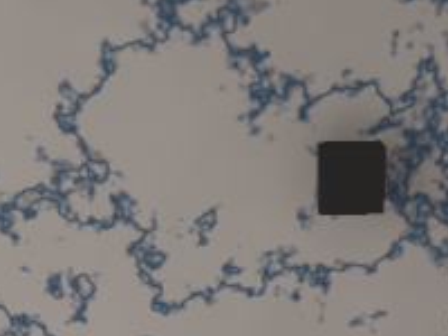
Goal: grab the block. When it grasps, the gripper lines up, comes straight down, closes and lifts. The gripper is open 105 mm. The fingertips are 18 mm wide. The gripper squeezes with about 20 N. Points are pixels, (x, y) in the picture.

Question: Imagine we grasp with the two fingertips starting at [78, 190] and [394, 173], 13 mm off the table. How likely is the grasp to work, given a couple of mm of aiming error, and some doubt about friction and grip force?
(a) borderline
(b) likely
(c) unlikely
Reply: a
